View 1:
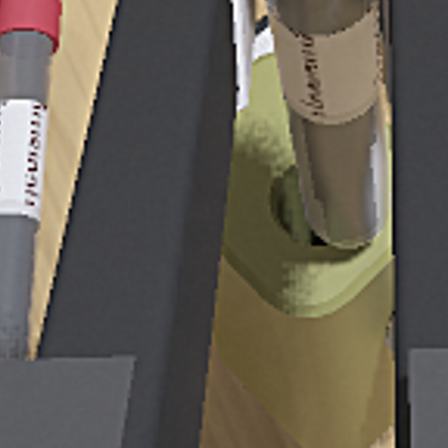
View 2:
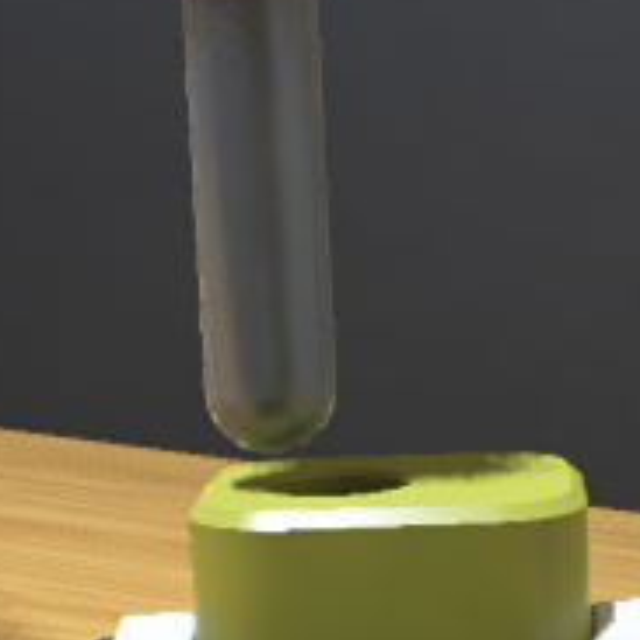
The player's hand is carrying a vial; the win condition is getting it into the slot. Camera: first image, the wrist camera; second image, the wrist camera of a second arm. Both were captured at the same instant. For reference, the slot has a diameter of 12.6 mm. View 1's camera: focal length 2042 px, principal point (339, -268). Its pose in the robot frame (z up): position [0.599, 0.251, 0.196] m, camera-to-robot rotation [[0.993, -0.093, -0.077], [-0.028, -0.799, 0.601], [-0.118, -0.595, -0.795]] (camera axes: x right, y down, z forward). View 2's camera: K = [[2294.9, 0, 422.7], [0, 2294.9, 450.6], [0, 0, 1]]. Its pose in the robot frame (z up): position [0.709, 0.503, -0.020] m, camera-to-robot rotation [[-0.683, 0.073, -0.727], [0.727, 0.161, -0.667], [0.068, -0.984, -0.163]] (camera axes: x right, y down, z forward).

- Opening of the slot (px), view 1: (321, 198)
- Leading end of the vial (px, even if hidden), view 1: (349, 216)
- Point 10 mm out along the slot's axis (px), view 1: (317, 171)
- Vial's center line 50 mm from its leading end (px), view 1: (330, 67)
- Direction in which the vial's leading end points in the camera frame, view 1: [0.05, 0.53, 0.85]
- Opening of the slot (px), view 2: (336, 482)
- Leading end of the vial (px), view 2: (274, 451)
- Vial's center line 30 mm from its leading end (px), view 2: (255, 101)
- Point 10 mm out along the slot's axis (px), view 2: (331, 368)
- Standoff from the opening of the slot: 3.0 mm
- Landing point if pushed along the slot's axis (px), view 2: (276, 484)
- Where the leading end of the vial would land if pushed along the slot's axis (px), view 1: (350, 223)

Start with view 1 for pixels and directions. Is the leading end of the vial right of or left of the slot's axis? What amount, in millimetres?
Right, 3.3 mm

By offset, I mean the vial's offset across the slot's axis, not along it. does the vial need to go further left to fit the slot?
yes

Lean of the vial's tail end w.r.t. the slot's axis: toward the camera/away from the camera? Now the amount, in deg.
Toward, 1°

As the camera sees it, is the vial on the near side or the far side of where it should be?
the near side

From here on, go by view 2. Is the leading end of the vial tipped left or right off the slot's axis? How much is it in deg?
0°

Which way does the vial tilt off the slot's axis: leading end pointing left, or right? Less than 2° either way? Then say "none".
none

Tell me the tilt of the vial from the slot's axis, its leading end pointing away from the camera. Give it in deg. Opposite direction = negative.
0
